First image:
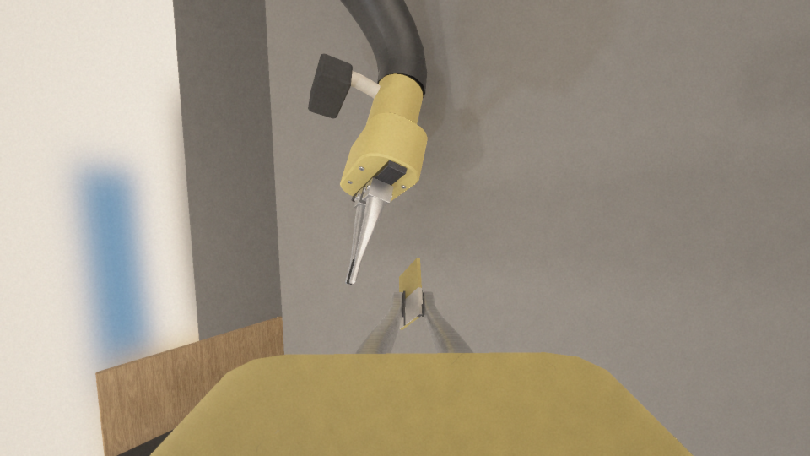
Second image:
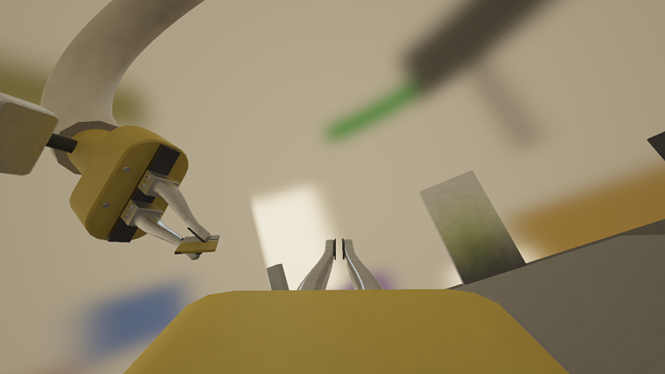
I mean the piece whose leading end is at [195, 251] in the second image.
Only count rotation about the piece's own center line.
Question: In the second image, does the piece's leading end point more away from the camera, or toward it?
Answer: Toward
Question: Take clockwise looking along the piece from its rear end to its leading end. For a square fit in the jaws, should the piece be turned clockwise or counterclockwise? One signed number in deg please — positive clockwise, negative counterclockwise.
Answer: -27
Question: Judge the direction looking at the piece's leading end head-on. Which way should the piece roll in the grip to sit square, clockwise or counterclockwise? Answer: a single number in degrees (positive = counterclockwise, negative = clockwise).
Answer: -27
